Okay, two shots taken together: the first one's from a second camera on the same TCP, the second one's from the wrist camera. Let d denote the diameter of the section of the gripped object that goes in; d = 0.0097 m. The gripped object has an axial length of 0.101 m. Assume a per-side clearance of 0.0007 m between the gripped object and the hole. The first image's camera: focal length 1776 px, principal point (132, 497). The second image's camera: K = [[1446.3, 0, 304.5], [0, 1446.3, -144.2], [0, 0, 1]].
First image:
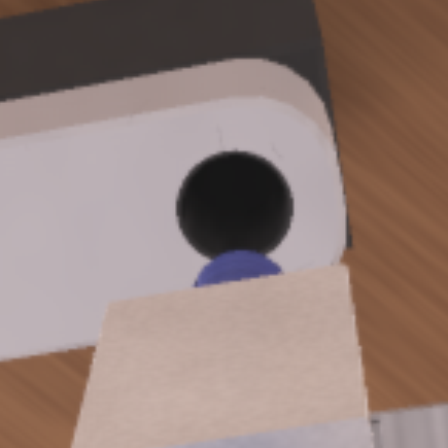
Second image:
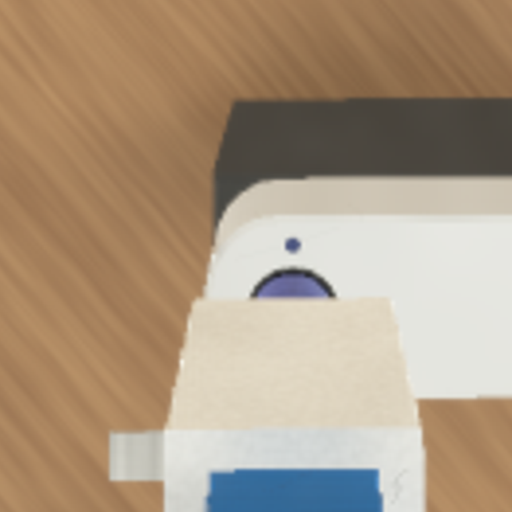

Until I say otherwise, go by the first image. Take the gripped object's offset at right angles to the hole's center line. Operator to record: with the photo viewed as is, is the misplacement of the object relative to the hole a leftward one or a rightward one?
Rightward
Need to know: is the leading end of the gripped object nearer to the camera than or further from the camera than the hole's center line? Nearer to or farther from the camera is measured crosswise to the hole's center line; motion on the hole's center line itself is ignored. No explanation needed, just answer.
Further
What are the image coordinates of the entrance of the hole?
(234, 208)
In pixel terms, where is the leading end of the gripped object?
(241, 297)
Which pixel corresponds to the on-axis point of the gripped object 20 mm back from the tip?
(239, 370)
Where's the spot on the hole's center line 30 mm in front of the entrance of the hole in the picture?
(233, 298)
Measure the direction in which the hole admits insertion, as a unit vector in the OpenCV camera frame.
[0.06, -0.41, 0.91]
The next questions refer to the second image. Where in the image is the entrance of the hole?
(293, 313)
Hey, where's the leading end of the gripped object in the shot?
(292, 314)
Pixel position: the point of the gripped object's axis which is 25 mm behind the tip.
(293, 393)
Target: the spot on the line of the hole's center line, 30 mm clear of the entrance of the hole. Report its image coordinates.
(290, 403)
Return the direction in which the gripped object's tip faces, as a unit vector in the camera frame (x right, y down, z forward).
[-0.01, 0.00, 1.00]
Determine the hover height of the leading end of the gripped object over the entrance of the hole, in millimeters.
15
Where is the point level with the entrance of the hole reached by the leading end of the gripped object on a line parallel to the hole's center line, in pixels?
(293, 276)
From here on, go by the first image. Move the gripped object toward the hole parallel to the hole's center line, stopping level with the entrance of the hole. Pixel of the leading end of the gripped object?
(241, 252)
